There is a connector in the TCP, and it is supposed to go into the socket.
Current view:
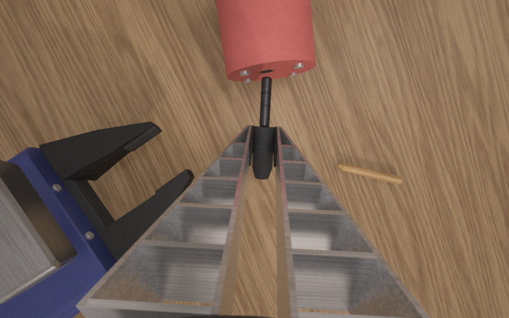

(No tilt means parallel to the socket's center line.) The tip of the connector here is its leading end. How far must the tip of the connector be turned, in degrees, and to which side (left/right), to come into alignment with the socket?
10 degrees, left
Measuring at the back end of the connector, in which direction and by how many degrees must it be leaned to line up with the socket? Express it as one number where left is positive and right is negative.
-10°
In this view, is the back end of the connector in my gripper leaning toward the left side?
Yes
